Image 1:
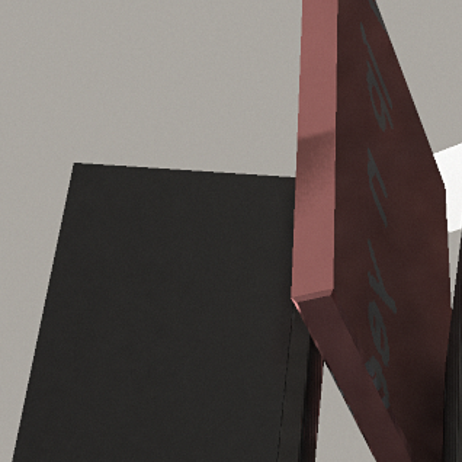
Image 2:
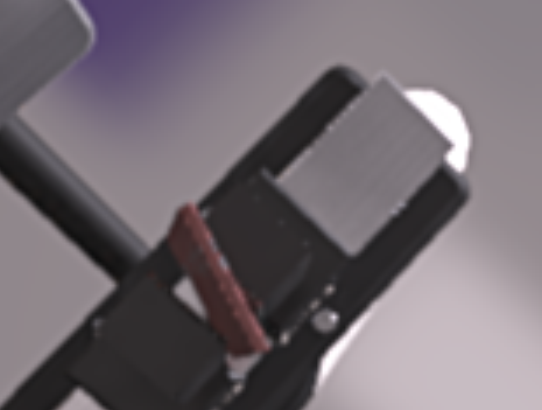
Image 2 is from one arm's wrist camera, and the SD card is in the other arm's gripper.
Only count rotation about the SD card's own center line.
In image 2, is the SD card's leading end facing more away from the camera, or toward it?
Toward

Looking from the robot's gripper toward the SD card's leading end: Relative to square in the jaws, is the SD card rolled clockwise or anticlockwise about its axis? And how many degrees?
19 degrees anticlockwise
